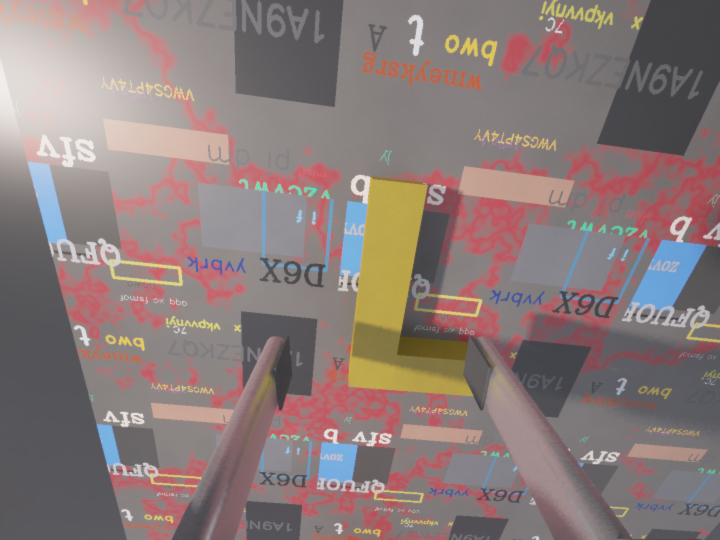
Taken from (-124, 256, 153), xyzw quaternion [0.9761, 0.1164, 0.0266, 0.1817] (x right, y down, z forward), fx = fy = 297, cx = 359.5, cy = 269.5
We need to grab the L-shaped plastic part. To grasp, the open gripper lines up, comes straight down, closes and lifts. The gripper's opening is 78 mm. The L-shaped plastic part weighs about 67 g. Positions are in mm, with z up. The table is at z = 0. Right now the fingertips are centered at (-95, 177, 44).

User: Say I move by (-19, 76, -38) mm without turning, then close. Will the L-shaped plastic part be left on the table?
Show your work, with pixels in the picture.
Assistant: Open fingertips: (292, 164) and (458, 166)
Their height above the table: 5 mm
Way in: clear.
The fingers overlap it by 14 mm from their tips.
Width at the pads: 24 mm
Once gripped, the pads press on it head-on.
Weight: about 67 g
Center of mass: (398, 315), 71 mm horizontally from the middle of where it's gripped
The pads can hold that.
Answer: No.

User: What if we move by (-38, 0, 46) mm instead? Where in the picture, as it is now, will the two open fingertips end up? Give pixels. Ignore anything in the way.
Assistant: (125, 430) and (395, 429)

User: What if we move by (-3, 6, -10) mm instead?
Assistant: (291, 331) and (458, 331)

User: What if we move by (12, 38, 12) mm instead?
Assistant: (332, 299) and (543, 299)

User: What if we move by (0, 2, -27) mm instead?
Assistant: (302, 319) and (450, 320)
